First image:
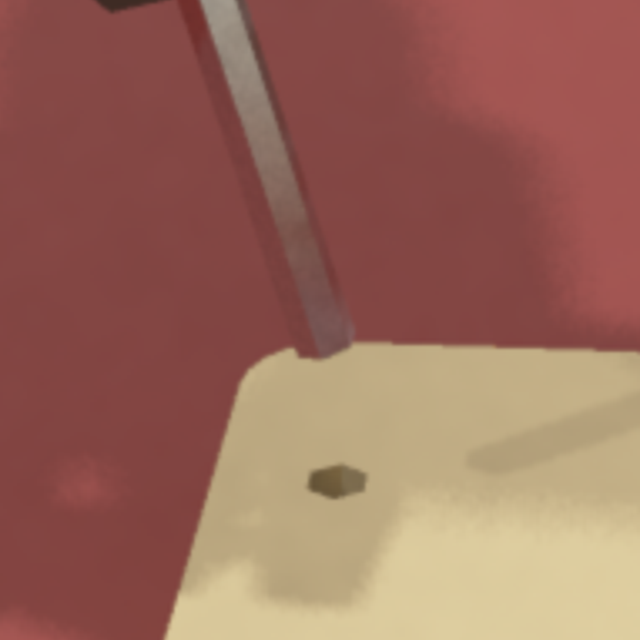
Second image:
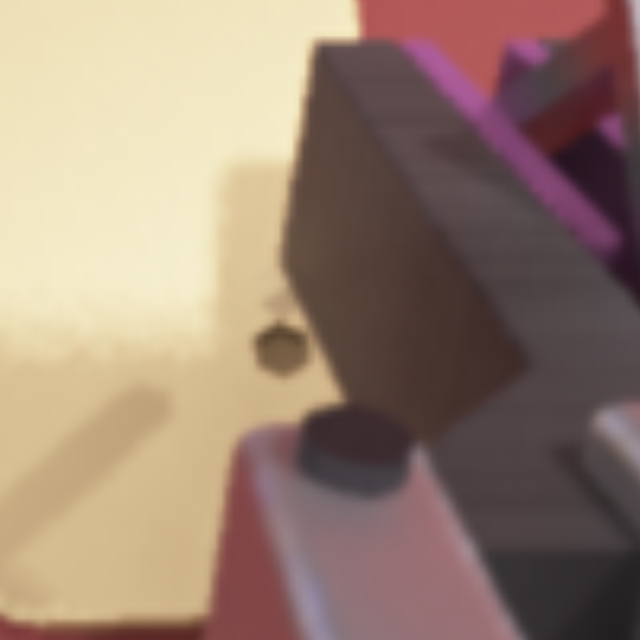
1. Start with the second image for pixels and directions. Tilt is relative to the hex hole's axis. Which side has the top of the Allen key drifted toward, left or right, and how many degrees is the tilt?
Right, 16°

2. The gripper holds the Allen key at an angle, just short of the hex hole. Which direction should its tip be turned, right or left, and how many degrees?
Right, 16 degrees

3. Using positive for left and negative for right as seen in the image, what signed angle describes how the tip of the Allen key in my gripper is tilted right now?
16°

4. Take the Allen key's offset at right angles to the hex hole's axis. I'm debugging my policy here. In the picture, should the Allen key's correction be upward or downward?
Downward

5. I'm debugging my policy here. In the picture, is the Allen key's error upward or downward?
Upward
